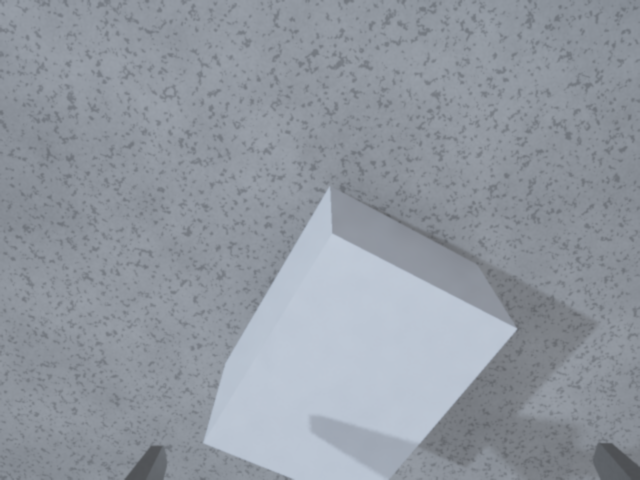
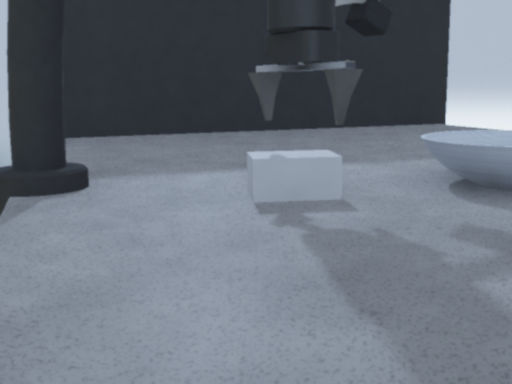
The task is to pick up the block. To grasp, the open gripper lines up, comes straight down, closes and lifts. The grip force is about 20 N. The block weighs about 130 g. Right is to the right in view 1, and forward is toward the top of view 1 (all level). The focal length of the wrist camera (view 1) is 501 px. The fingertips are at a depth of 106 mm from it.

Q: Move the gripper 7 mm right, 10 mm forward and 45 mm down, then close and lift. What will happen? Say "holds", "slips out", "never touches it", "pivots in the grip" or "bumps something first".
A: holds

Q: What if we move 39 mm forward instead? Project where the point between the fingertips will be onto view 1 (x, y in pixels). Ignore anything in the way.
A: (390, 291)

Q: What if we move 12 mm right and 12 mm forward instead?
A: (443, 410)
